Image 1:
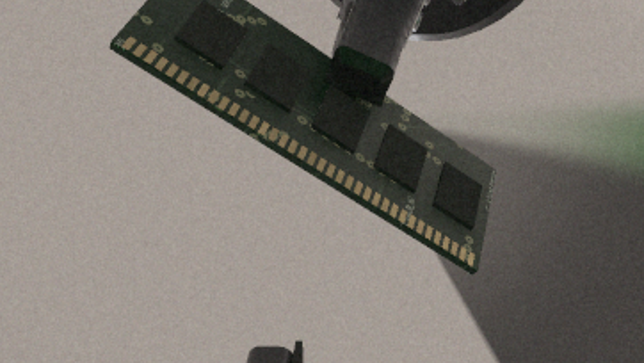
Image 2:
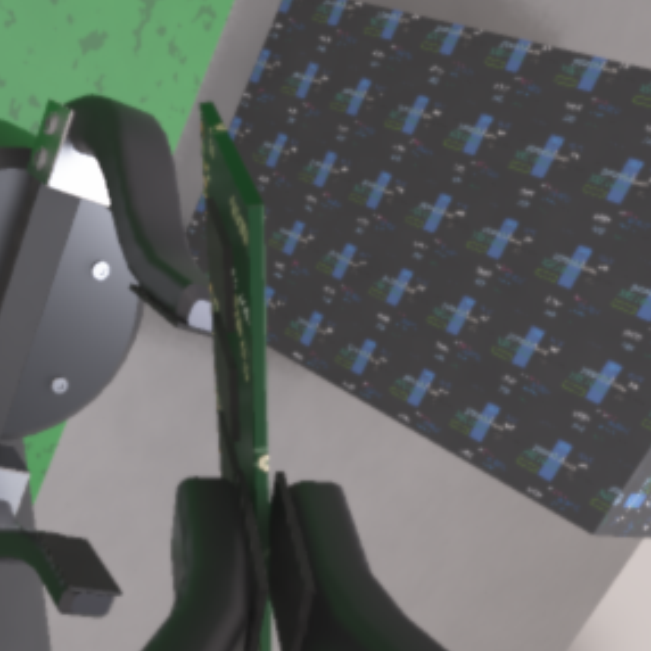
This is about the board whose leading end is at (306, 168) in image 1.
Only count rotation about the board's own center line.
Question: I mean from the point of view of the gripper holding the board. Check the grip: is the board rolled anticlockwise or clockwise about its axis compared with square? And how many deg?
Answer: 9° anticlockwise
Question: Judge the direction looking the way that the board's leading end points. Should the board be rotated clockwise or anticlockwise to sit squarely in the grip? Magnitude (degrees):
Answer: 9° clockwise
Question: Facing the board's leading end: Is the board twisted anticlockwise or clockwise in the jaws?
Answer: Clockwise
